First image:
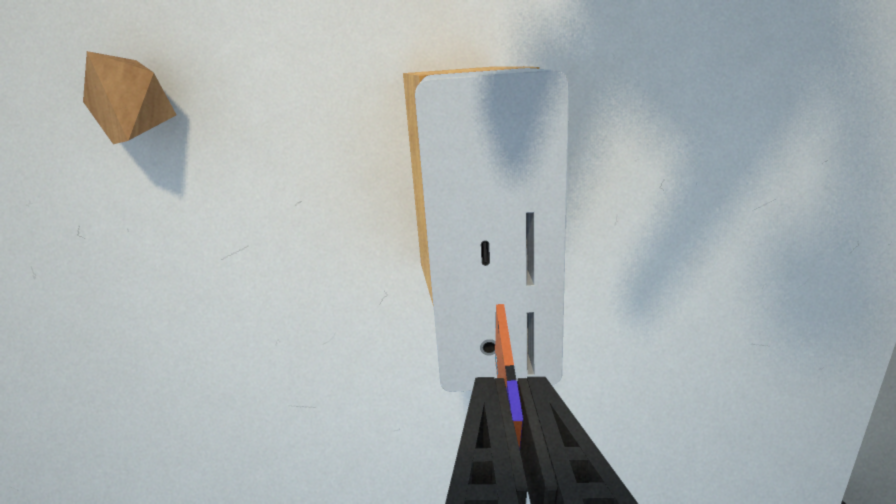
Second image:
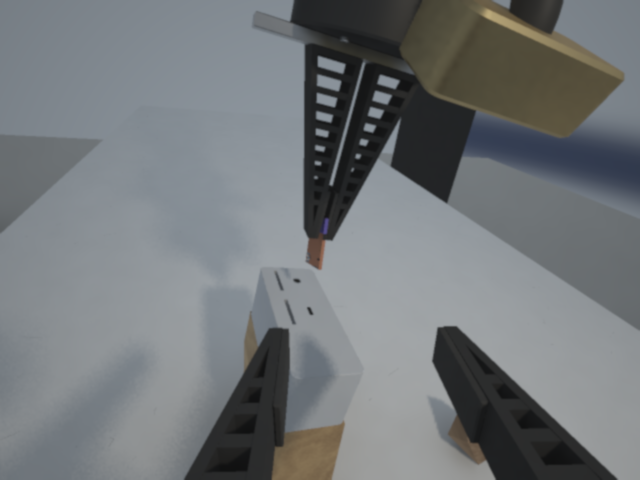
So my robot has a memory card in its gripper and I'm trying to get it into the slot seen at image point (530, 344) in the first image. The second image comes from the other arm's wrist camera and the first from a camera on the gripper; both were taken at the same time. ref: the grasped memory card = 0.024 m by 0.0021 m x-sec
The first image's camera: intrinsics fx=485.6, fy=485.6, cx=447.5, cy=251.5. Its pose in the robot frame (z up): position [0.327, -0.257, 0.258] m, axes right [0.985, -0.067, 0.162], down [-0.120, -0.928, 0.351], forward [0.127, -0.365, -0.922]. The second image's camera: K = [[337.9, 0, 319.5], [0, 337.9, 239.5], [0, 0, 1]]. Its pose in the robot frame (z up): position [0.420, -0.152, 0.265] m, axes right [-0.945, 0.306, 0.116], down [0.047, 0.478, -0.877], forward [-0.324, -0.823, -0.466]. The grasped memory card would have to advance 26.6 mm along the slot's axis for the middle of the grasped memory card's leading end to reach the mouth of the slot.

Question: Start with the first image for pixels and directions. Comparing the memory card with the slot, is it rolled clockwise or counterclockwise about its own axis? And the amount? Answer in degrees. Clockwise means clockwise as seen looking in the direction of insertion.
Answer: 0°
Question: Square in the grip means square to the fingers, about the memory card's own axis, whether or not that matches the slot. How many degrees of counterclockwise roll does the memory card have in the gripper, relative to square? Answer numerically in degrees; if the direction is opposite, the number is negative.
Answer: 4
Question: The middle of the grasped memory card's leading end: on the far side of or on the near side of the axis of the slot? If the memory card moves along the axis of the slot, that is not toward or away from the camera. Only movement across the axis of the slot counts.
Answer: near side
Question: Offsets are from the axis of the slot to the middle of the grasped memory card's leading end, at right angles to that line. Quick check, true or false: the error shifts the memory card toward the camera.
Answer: True
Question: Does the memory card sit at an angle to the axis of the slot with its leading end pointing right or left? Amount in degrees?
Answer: 5° right
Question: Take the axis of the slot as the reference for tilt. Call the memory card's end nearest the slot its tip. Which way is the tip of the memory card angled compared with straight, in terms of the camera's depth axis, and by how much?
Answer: Toward the camera, 20°
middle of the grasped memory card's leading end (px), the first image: x=499, y=333
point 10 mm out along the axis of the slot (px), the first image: x=536, y=361
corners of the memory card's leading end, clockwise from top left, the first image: x=495, y=303, x=504, y=303, x=502, y=359, x=494, y=360
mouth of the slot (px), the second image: x=278, y=280
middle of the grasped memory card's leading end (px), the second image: x=313, y=265
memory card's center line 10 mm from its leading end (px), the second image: x=315, y=250
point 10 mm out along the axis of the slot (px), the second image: x=281, y=268
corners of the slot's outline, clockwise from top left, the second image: x=273, y=270, x=276, y=270, x=284, y=290, x=280, y=290
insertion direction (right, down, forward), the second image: [-0.25, 0.87, 0.41]
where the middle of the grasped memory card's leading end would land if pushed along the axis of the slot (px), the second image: x=303, y=298
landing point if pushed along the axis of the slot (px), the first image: x=489, y=290
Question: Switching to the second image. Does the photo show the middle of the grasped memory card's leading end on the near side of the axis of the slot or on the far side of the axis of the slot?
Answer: near side
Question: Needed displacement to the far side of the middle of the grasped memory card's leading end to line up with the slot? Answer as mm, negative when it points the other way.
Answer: 14.7
